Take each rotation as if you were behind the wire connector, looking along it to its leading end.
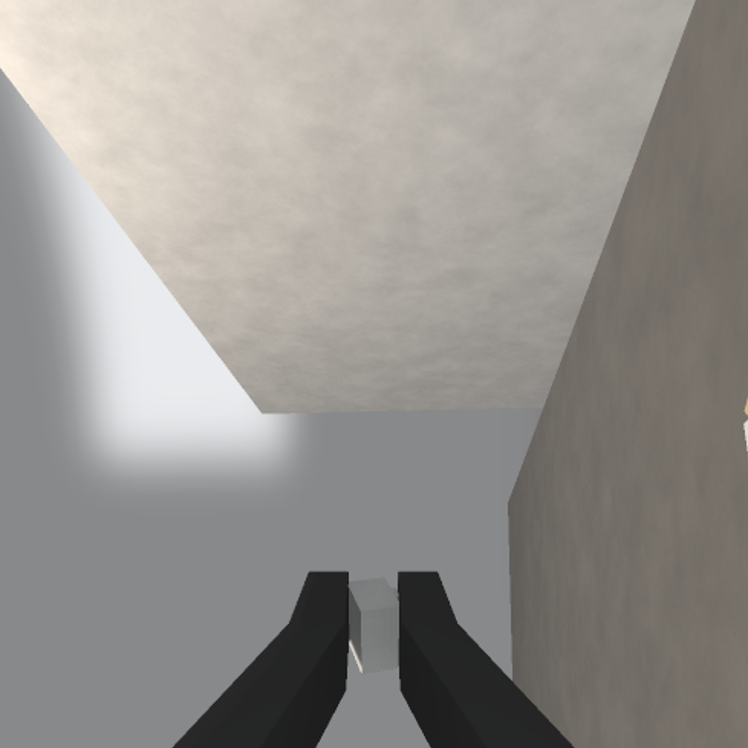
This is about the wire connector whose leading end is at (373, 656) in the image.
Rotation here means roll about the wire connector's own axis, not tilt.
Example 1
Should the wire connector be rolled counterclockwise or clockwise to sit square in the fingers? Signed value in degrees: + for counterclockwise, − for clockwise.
-15
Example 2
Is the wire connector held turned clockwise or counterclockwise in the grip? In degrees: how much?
15 degrees counterclockwise
